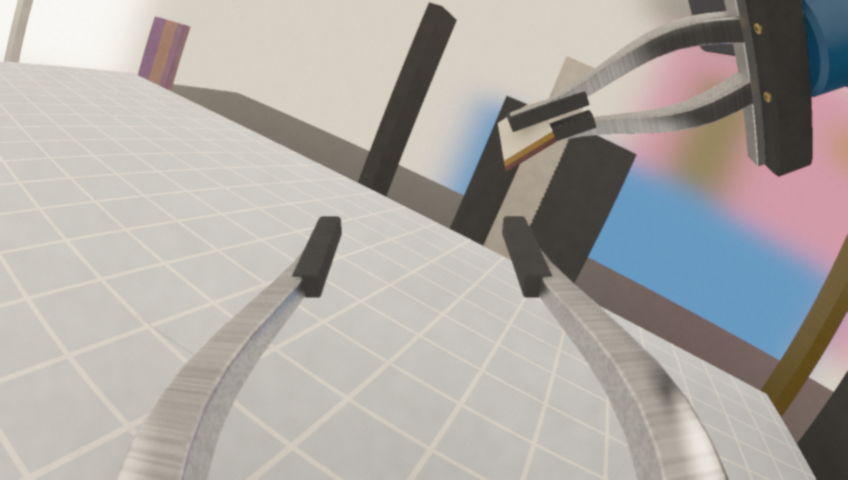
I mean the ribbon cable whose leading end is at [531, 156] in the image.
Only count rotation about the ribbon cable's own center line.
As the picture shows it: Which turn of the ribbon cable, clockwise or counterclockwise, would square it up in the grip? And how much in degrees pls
Clockwise, 13°
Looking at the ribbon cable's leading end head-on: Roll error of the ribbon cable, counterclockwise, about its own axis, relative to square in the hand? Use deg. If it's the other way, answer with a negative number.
13
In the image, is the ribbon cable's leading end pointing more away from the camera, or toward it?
Toward
